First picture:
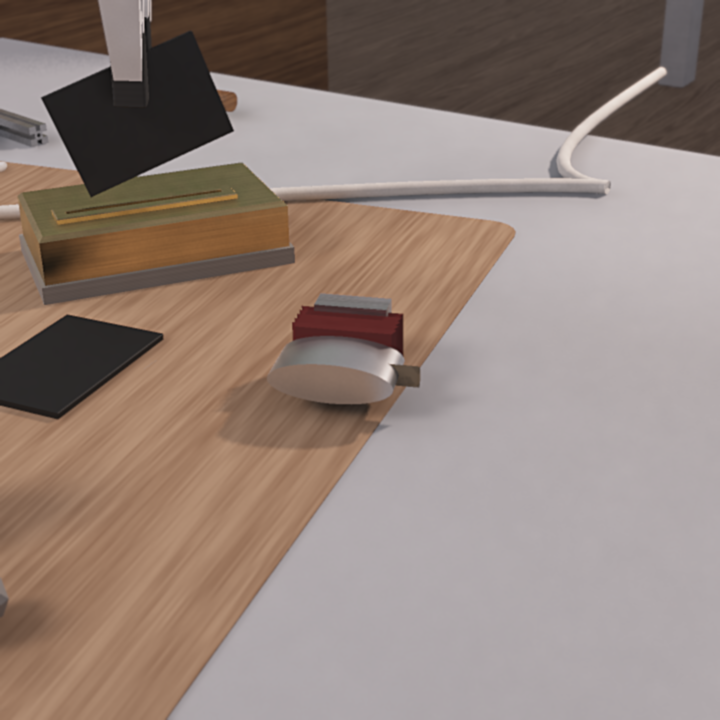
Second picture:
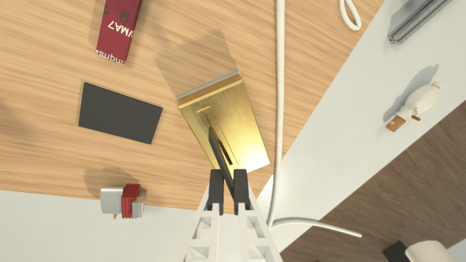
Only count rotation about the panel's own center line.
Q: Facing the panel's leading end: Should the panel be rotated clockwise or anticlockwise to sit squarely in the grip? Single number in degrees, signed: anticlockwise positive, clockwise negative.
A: +20

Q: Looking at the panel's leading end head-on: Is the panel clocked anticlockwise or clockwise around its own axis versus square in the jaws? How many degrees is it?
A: 20° clockwise
